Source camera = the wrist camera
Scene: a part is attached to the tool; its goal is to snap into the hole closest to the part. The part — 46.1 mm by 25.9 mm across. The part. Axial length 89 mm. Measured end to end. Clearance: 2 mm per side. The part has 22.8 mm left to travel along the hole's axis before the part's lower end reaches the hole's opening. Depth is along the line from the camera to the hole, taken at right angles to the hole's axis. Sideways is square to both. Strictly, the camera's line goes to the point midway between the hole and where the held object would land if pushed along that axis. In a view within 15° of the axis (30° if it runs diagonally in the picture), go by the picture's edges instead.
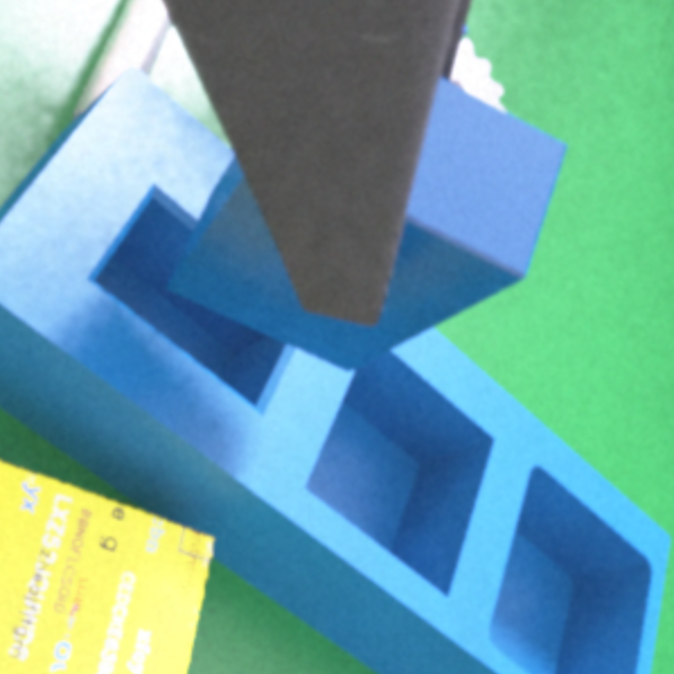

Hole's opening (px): (207, 298)
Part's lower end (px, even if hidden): (279, 282)
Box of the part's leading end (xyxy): [169, 195, 381, 369]
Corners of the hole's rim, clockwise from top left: (156, 193), (303, 316), (260, 405), (97, 278)
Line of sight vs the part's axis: 20.9 degrees
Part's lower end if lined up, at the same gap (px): (260, 266)
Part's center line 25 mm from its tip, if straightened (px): (345, 243)
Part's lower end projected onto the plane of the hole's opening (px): (226, 314)
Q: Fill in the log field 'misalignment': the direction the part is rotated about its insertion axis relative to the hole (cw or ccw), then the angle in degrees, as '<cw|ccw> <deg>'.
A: ccw 8.8
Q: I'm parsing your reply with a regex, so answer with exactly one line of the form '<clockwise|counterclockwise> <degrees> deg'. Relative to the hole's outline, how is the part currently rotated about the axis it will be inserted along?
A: counterclockwise 8.8 deg
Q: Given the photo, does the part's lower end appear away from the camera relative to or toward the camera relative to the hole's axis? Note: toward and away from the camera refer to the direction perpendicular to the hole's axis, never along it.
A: Away
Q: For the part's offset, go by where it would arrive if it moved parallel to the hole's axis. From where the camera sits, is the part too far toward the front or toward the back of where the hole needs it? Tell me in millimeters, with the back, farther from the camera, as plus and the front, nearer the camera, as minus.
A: +2.4 mm
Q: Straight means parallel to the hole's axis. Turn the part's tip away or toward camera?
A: toward
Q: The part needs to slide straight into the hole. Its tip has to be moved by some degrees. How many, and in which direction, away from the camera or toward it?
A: 21.2 degrees, toward the camera.
